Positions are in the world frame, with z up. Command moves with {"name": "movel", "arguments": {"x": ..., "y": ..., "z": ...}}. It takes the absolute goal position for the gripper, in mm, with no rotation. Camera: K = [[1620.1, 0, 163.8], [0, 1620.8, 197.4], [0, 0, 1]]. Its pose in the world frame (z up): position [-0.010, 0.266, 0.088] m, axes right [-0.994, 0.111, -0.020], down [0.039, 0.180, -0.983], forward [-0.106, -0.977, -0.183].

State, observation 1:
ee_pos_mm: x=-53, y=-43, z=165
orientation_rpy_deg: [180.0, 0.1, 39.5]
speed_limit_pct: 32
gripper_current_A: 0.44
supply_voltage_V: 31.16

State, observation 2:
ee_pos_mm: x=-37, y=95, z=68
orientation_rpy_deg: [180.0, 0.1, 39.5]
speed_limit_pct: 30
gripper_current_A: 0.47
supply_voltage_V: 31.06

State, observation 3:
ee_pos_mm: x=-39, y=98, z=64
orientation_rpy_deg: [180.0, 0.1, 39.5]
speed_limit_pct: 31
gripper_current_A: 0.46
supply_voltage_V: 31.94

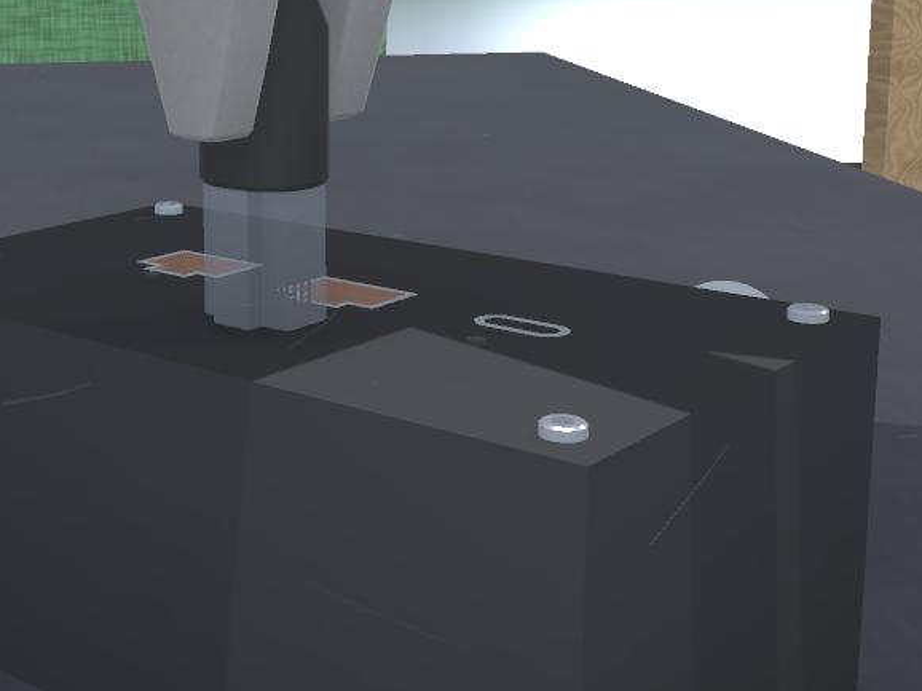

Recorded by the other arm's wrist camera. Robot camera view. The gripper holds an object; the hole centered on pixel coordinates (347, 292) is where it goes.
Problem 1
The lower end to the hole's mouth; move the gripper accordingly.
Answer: {"name": "movel", "arguments": {"x": -50, "y": 88, "z": 64}}
